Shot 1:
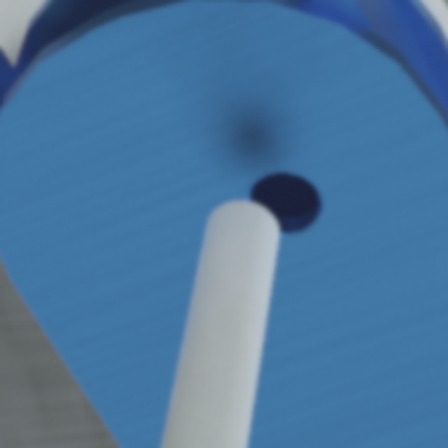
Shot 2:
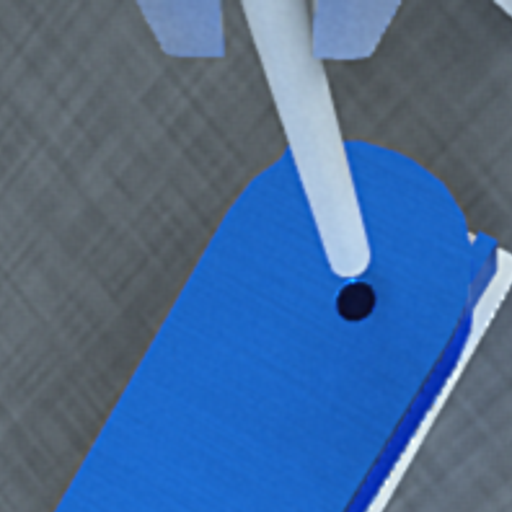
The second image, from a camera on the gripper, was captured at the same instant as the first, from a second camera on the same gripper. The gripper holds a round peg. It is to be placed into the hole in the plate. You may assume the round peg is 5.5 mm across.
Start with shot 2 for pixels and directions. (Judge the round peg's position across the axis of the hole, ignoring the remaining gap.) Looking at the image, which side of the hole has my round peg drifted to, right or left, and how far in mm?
Right, 1 mm
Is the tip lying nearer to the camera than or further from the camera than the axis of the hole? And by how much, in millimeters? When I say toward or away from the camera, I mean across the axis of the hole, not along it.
3 mm further
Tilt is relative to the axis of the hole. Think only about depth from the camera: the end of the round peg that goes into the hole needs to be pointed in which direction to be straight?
Away from the camera
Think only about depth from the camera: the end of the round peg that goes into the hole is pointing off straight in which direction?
Toward the camera
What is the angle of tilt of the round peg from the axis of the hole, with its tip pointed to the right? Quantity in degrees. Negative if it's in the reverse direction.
-1
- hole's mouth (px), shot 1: (284, 204)
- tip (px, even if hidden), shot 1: (243, 226)
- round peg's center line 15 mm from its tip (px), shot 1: (222, 344)
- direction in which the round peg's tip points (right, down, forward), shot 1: [0.14, -0.43, 0.89]
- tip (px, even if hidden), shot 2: (350, 259)
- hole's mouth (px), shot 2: (355, 300)
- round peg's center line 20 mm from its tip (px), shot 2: (326, 179)
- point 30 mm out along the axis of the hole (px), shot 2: (317, 196)
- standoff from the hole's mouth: 6 mm
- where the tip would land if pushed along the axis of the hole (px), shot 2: (356, 277)
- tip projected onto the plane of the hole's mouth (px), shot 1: (248, 184)
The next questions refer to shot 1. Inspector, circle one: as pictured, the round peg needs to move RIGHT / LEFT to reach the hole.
Right
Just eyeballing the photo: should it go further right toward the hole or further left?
It should go further right.
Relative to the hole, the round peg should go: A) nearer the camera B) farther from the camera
B
